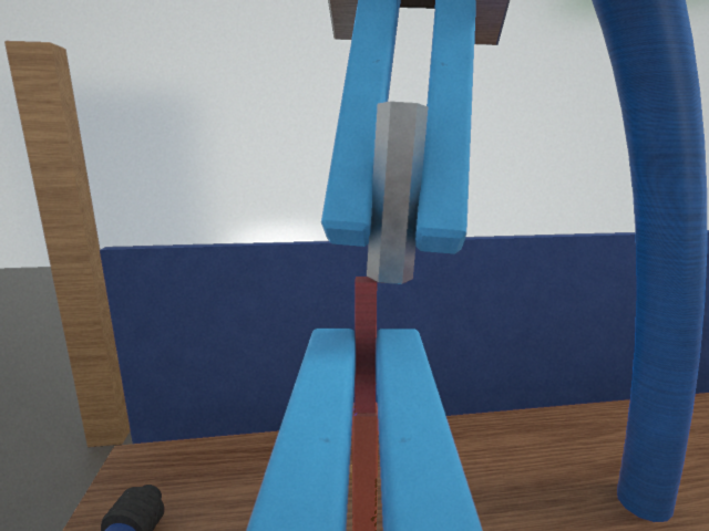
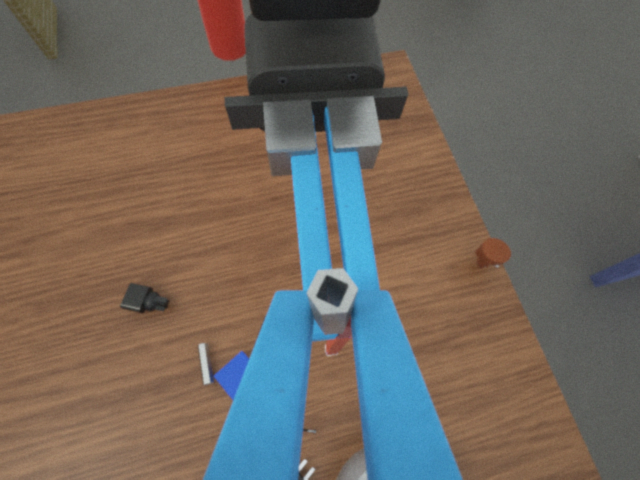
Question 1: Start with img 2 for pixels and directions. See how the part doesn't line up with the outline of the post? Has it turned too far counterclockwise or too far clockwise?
clockwise

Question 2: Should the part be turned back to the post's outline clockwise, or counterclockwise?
counterclockwise

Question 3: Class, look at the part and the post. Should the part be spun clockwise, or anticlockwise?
anticlockwise

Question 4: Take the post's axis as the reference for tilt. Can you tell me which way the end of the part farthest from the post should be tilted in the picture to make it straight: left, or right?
Right

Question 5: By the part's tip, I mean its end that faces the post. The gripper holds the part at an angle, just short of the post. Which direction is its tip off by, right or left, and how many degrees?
Right, 3 degrees

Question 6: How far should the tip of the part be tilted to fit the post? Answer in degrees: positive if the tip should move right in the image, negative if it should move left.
-3°

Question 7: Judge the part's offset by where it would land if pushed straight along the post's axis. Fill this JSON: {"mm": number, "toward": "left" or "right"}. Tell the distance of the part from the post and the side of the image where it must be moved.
{"mm": 7, "toward": "right"}

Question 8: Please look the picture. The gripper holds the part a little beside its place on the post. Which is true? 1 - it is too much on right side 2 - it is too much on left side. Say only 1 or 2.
2

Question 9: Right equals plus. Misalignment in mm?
-7 mm
